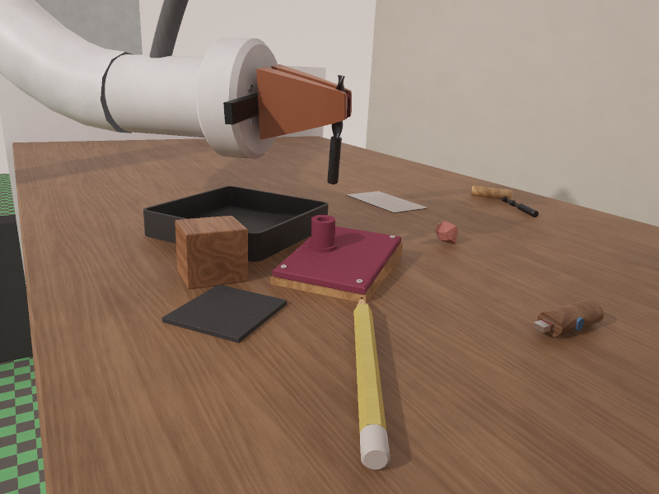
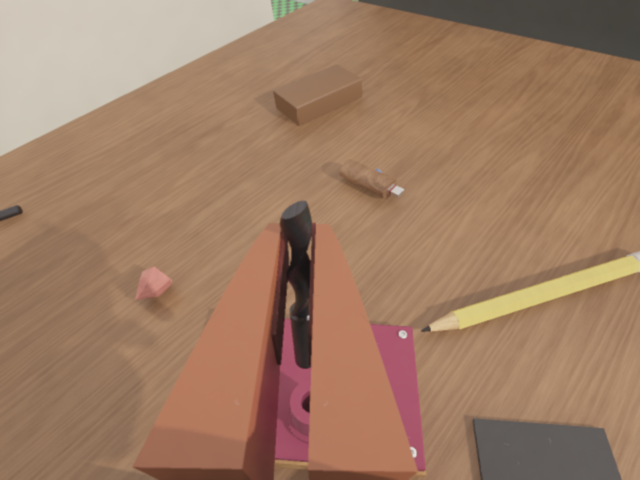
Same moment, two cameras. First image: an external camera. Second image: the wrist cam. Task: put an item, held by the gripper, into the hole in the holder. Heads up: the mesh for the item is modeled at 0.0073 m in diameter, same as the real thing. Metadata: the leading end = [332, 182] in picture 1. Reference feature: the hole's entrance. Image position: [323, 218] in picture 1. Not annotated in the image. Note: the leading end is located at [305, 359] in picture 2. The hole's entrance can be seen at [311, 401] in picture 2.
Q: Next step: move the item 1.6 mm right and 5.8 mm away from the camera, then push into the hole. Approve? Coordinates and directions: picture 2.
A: No. That move goes the wrong way. Tilt the item's rear end 4° toward the camera, pivoting on its leading end. Move the item 1.6 mm right and 5.8 mm toward the camera. Then push it straight in.
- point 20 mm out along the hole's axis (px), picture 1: [323, 191]
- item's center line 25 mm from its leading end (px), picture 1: [335, 146]
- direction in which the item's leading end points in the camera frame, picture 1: [-0.08, 0.91, 0.41]
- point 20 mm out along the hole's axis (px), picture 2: [311, 382]
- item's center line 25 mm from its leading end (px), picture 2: [302, 321]
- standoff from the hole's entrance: 26.1 mm
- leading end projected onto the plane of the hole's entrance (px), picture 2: [307, 386]
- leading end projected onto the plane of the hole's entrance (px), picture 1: [331, 219]
